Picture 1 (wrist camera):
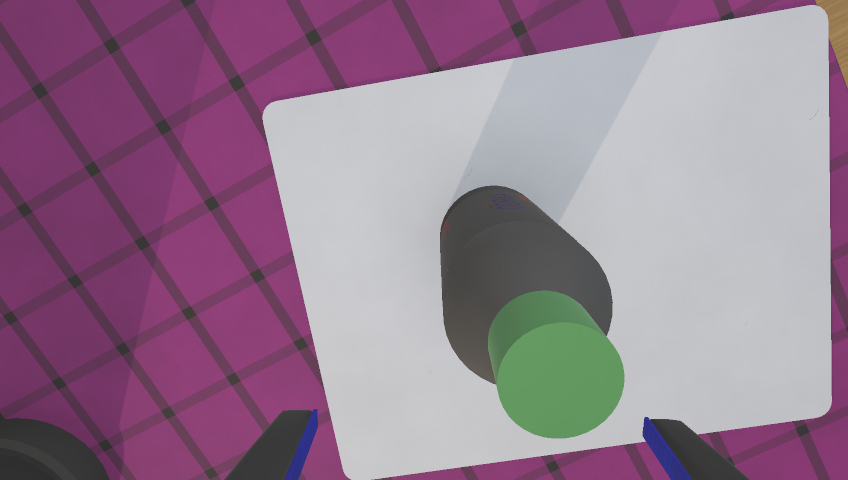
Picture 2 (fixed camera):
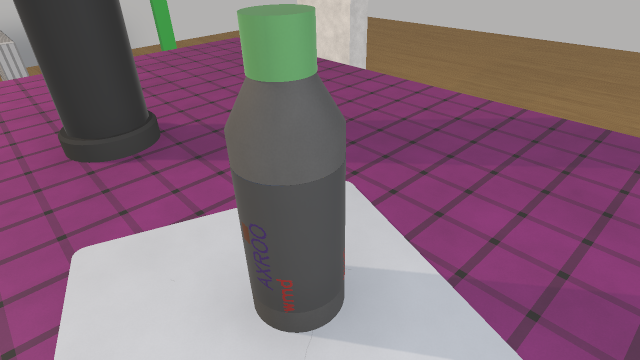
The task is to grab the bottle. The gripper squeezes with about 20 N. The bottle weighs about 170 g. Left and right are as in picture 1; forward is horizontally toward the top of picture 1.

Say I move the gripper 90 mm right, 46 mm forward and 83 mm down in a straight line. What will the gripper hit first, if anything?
Nothing
